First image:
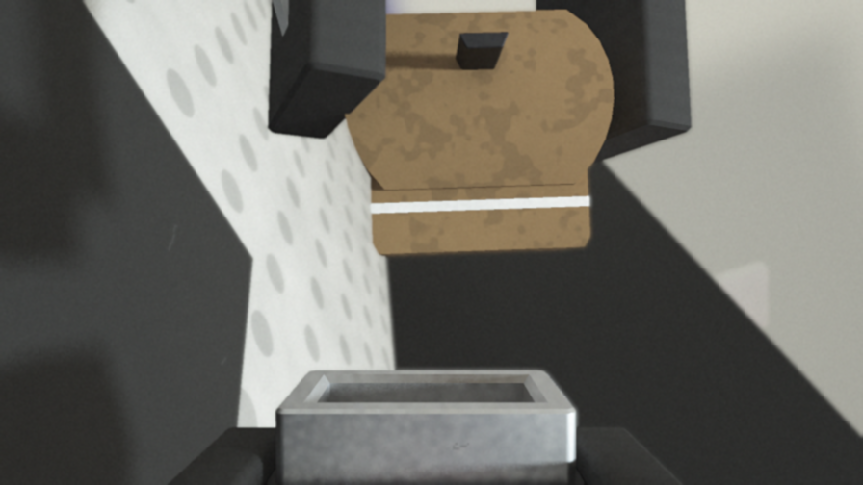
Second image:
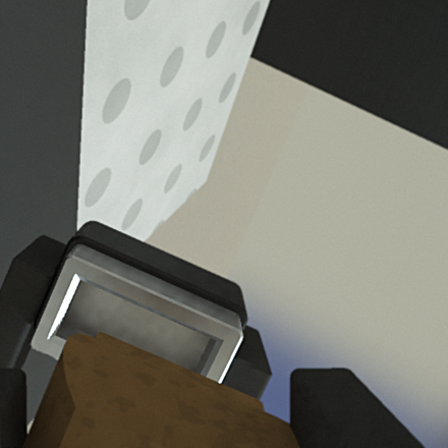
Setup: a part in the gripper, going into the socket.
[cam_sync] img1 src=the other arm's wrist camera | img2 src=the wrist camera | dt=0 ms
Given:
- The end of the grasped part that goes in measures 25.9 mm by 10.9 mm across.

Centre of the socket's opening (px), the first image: (426, 387)
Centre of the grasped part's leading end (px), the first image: (477, 252)
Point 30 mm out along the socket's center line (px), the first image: (426, 148)
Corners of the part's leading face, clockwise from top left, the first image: (378, 254), (585, 246), (563, 250), (383, 256)
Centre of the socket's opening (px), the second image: (134, 340)
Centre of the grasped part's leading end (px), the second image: (166, 396)
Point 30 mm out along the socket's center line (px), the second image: (111, 429)
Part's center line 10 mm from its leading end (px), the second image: (162, 426)
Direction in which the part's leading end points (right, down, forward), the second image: [0.08, -0.07, 0.99]
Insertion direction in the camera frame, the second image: [0.07, -0.15, 0.99]
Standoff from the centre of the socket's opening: 17 mm
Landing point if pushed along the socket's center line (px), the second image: (170, 350)
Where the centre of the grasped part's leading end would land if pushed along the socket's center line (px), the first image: (477, 385)

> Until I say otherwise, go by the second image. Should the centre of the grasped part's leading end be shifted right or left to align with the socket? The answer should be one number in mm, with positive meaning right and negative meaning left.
-7

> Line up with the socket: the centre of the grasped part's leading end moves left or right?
Left

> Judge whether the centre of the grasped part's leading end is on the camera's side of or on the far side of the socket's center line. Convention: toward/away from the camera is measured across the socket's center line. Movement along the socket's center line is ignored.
Far side

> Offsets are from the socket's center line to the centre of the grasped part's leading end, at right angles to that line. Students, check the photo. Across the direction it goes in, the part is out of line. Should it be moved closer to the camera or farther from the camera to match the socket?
Closer

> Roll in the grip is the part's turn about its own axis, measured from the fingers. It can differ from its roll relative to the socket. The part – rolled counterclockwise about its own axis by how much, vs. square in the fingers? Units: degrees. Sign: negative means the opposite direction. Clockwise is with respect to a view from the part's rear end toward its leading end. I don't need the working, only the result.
-23.0

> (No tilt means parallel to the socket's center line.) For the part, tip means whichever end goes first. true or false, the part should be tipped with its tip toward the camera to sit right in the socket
true

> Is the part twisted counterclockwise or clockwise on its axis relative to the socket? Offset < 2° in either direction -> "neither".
neither

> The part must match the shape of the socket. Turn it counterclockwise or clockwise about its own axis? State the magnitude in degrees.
Clockwise, 1.5°
